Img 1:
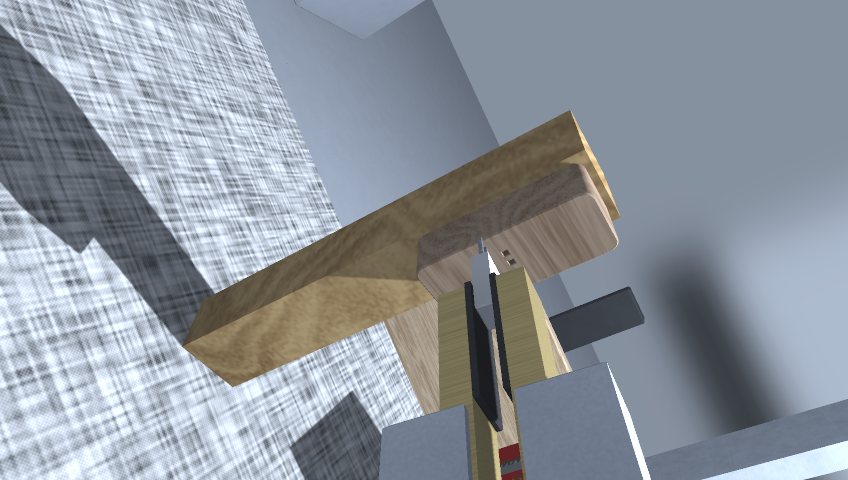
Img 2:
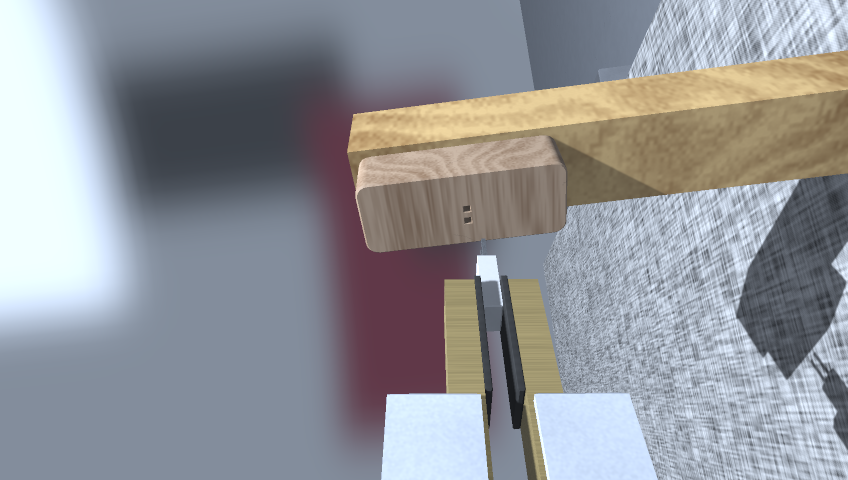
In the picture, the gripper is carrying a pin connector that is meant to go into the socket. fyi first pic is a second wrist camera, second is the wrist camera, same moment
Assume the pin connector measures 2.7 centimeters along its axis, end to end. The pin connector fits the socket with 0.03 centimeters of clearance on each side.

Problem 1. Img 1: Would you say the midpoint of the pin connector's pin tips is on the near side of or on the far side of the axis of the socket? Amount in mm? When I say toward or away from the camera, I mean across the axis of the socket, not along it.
Near side, 7.0 mm

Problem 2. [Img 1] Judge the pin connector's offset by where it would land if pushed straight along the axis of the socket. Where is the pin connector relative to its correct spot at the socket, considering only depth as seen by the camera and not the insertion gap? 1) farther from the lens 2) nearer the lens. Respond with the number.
2

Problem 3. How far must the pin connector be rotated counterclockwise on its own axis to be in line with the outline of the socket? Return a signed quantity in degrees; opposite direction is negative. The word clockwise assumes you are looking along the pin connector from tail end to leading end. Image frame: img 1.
7

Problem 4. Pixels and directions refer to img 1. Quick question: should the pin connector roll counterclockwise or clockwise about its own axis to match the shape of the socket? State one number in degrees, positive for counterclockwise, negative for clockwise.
7

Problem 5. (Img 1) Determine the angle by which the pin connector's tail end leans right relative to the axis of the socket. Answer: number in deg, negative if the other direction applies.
1

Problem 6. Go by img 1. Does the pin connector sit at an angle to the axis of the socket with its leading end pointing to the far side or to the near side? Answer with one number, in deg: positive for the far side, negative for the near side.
1

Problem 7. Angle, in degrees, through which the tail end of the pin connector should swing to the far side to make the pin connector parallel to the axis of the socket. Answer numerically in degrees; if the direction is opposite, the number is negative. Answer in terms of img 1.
1

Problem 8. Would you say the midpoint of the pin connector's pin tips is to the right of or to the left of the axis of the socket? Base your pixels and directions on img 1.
Left
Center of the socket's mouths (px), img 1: [508, 257]
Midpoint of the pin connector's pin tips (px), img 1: [482, 243]
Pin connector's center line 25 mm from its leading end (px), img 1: [490, 311]
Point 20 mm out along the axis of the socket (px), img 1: [515, 311]
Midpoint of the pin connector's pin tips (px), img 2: [482, 245]
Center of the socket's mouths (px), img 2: [467, 214]
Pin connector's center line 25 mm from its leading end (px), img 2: [491, 313]
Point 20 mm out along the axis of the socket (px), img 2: [474, 265]
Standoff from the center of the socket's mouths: 1.6 mm
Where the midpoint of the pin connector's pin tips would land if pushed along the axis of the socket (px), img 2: [482, 241]
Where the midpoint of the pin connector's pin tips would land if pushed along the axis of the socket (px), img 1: [482, 239]

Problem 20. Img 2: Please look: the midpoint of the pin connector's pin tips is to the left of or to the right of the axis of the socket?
Right

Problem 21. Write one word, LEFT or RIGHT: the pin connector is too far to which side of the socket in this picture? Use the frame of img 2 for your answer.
RIGHT
